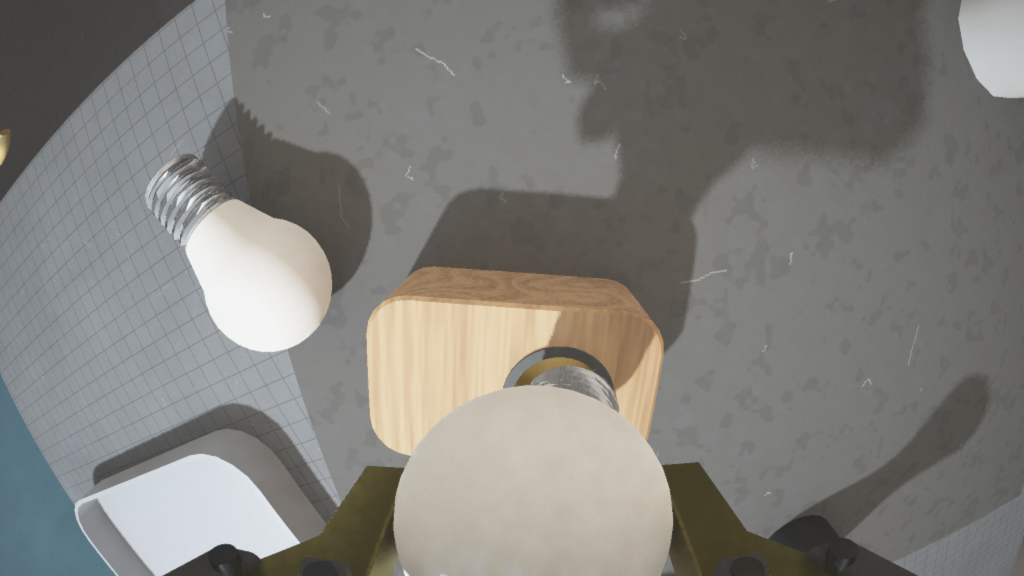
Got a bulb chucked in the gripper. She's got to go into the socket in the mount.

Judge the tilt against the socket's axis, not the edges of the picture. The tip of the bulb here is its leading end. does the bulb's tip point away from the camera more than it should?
yes
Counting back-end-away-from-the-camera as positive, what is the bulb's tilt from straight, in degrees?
-10 degrees
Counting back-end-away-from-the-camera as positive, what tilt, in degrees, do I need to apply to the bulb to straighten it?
10 degrees
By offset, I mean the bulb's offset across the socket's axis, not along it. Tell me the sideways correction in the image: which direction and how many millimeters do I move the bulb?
Left, 3 mm
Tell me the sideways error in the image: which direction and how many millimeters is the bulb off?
Right, 3 mm
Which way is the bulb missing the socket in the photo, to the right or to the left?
It's missing it to the right.
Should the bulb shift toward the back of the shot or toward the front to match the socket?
Toward the back
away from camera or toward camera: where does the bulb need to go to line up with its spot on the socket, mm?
away from camera, 2 mm
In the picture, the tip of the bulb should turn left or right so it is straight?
left
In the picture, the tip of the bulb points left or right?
right
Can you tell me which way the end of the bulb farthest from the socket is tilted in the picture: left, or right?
Left
